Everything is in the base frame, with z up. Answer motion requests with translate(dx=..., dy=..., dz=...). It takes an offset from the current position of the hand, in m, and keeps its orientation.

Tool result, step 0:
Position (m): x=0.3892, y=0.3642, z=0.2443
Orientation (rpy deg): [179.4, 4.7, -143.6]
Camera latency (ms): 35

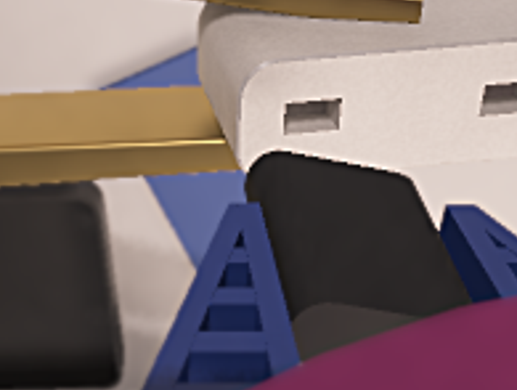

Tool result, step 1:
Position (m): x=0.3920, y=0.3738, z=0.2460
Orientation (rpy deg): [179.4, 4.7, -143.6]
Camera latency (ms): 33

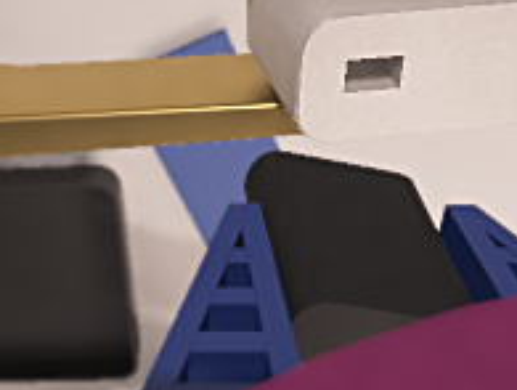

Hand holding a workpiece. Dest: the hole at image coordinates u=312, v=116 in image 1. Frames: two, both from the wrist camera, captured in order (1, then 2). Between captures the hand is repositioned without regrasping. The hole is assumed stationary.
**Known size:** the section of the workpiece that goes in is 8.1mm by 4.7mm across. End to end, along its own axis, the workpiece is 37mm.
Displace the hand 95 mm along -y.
translate(dx=0.0000, dy=-0.0950, dz=0.0000)

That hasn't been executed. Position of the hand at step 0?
x=0.3892, y=0.3642, z=0.2443

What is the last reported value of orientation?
[179.4, 4.7, -143.6]
